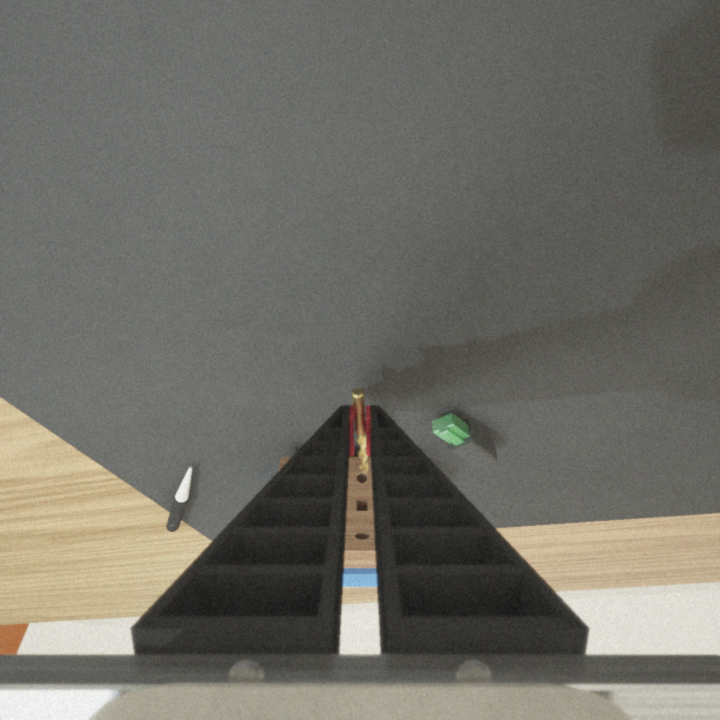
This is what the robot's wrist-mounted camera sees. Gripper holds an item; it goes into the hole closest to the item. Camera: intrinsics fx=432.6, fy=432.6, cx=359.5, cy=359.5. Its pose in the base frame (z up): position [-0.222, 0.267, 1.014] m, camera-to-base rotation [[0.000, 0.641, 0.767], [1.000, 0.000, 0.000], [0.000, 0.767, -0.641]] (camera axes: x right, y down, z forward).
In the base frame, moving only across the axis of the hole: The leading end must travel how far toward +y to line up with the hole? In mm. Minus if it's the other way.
-0.9

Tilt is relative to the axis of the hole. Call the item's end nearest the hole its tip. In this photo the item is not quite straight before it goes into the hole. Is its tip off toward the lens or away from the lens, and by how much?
Toward the lens, 1.8°

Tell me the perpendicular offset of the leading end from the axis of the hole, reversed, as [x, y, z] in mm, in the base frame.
[0.0, -0.9, 0.0]

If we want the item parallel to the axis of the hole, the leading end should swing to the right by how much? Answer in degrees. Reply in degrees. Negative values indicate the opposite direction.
-2.5

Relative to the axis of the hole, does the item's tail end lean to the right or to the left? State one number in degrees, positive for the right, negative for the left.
-2.5

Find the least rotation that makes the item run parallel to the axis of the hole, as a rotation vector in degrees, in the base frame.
[0, 2, -2]

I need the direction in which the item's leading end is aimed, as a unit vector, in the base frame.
[1.00, 0.04, 0.03]

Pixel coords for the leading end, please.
(363, 469)

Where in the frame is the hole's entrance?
(362, 477)

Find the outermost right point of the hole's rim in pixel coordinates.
(367, 477)

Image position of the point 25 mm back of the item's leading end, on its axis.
(361, 444)

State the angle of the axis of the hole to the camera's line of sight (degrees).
24.7

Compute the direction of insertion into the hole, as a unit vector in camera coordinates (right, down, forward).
[0.00, 0.64, 0.77]

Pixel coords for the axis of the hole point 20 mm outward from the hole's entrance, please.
(362, 459)

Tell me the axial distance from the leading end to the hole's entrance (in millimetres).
9.3

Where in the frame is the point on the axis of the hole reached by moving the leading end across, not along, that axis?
(362, 469)

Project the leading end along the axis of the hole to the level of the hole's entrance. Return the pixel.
(363, 477)

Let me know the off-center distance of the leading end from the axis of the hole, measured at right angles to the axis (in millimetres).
0.9
